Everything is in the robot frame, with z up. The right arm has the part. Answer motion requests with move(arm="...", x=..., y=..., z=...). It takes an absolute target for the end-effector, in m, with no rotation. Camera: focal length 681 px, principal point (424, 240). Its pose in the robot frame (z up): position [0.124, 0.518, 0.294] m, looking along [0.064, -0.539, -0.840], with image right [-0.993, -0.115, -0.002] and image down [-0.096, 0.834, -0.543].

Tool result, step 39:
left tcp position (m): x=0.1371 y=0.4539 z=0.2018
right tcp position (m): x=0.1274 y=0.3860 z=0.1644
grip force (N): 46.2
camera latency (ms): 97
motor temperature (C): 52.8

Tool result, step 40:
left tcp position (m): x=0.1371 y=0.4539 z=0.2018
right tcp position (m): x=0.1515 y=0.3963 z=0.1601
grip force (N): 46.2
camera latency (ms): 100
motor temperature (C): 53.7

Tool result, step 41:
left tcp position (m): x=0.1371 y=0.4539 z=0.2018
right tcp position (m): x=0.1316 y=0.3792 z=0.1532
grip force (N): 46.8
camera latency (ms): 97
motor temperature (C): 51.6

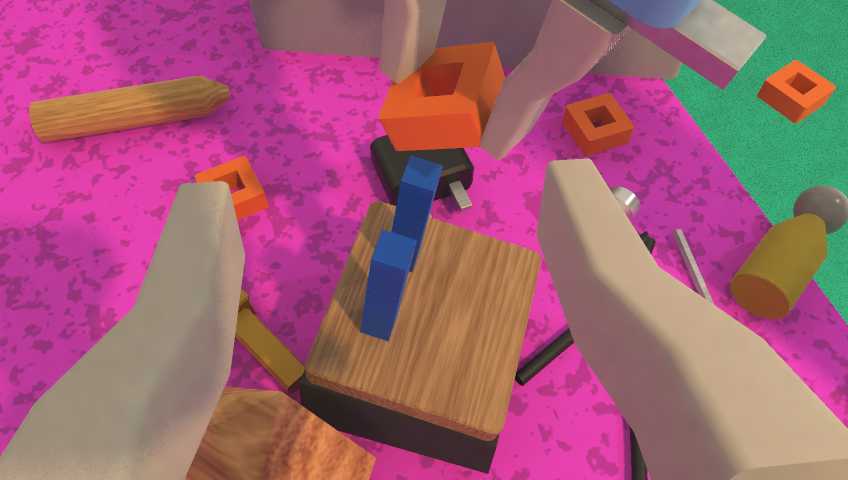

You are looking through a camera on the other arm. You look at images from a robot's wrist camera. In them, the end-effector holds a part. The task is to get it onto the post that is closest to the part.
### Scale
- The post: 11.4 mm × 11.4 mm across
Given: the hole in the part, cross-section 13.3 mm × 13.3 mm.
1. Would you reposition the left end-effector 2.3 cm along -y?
move(arm="left", x=0.1371, y=0.4309, z=0.2018)

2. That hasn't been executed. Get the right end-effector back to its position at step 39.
move(arm="right", x=0.1274, y=0.3860, z=0.1644)

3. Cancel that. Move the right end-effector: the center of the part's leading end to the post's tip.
move(arm="right", x=0.1403, y=0.3779, z=0.1227)
